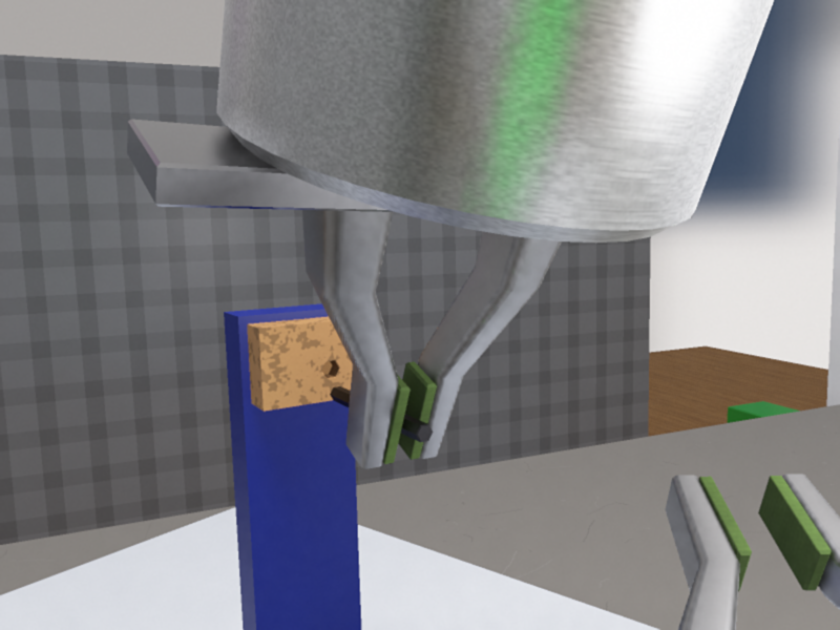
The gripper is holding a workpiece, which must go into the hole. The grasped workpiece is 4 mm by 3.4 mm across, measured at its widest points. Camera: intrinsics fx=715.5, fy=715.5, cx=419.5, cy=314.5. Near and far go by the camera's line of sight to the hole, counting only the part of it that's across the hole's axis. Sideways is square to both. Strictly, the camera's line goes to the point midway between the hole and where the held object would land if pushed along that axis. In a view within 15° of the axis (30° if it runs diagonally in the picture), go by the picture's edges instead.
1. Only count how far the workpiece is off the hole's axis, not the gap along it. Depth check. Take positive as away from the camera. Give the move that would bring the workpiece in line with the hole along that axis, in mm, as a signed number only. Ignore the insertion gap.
-2
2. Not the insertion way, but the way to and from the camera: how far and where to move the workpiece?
2 mm closer to the camera
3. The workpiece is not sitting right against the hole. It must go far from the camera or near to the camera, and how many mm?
Near to the camera, by 2 mm.
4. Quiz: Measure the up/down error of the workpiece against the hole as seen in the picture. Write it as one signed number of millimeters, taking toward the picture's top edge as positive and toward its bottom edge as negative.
-5 mm
